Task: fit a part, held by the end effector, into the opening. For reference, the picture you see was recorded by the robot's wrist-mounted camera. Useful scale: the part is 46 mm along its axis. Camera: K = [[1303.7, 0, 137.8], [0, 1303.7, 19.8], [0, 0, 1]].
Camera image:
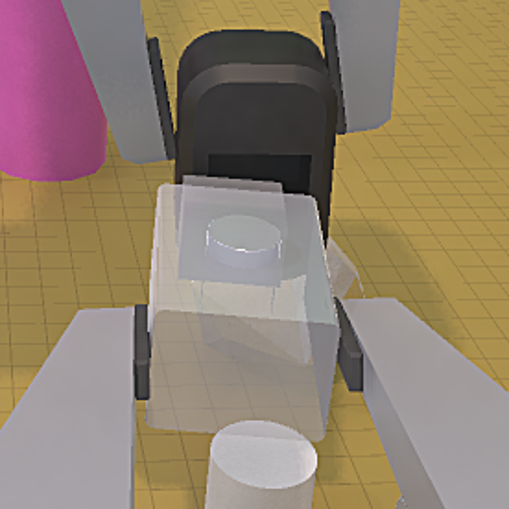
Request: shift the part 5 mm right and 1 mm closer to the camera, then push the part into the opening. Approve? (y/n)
No. Swing the part's back end 3° farther from the camera, pivoting on its leading end. Turn it 3° counterclockwise, as seen from its back end. Then make that move, and guide it straight in.

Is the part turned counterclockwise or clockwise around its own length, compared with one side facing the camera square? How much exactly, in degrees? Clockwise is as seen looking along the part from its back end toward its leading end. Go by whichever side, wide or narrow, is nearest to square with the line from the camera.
clockwise, 9°

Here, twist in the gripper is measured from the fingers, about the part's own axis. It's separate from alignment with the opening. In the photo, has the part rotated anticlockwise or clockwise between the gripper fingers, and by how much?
It has rotated 7° clockwise between the fingers.

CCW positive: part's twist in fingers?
-7°
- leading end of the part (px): [229, 206]
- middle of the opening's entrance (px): [258, 185]
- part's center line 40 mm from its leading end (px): [239, 351]
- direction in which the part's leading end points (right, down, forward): [0.03, -0.33, 0.94]
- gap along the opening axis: 3 mm
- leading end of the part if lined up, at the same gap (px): [260, 196]
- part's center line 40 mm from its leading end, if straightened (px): [250, 363]
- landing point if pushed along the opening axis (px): [227, 195]
